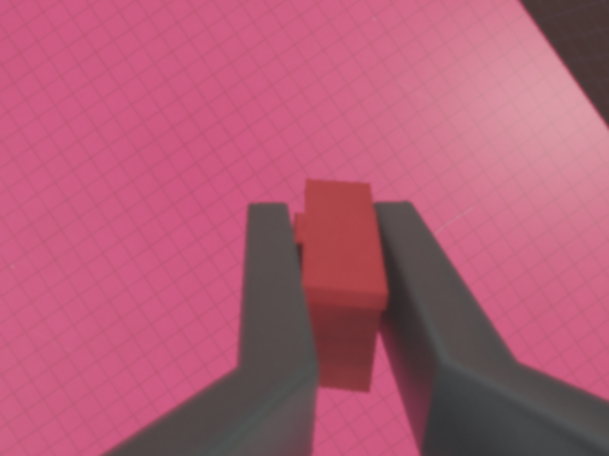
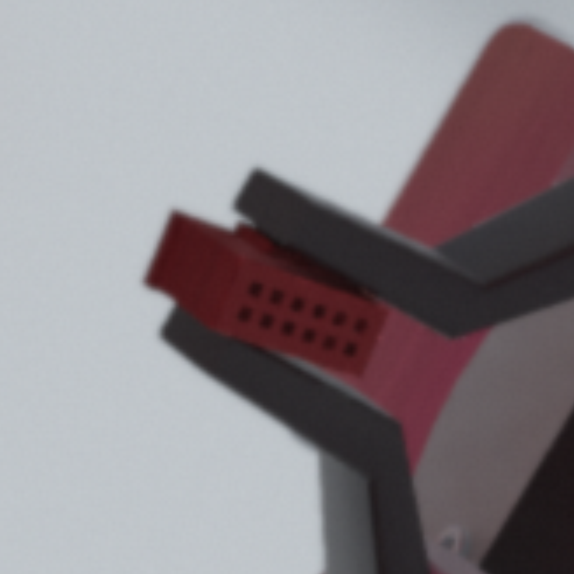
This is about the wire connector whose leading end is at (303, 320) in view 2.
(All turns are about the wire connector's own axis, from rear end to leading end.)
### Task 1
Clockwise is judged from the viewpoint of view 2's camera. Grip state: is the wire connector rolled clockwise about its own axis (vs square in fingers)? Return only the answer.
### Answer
No
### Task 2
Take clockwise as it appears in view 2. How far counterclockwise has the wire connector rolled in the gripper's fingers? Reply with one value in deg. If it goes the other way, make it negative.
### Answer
9
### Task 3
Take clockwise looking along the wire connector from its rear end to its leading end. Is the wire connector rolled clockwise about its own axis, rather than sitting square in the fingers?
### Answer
Yes
